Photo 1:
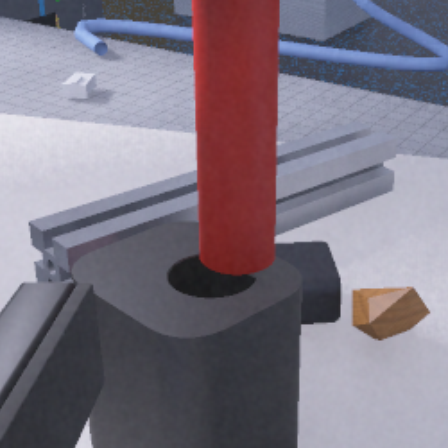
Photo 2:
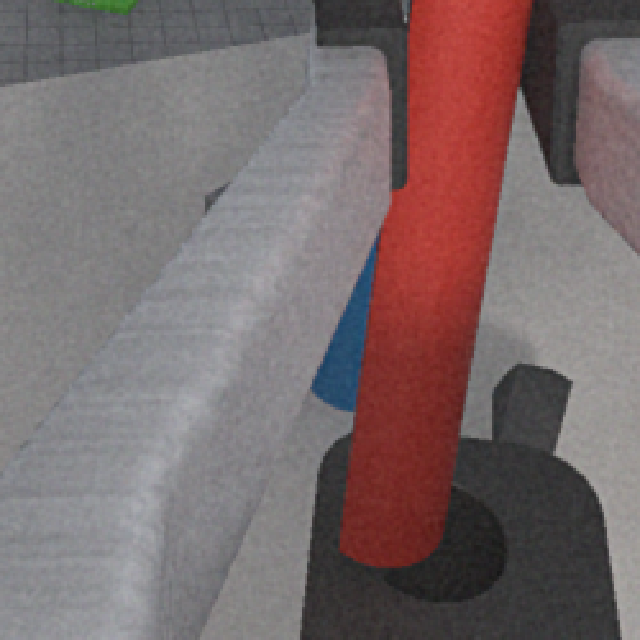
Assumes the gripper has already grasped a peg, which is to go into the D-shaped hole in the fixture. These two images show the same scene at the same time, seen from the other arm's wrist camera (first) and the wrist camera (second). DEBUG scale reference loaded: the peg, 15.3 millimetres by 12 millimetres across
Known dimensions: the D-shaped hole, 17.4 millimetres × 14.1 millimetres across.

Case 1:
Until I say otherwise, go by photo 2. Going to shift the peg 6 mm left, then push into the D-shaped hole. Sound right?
Not yet. That move goes the wrong way. Shift the peg 6 mm right. Then slide it straight in.
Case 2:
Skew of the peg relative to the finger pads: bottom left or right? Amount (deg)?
7 degrees left
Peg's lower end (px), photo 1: (237, 255)
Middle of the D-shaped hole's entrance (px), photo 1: (212, 274)
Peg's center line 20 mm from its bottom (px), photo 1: (237, 164)
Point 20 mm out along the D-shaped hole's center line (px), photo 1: (209, 182)
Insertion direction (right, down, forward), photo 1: [-0.05, 0.87, 0.49]
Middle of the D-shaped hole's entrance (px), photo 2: (432, 536)
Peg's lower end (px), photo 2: (380, 512)
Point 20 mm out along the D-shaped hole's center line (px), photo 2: (453, 403)
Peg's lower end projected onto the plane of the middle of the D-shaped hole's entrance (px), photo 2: (378, 525)
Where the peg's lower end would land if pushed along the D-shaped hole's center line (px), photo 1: (237, 263)
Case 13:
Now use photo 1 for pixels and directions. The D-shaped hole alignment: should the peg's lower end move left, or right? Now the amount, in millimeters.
5 mm left
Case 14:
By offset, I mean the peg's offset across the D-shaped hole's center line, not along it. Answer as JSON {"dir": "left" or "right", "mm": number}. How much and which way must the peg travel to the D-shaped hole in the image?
{"dir": "left", "mm": 5}
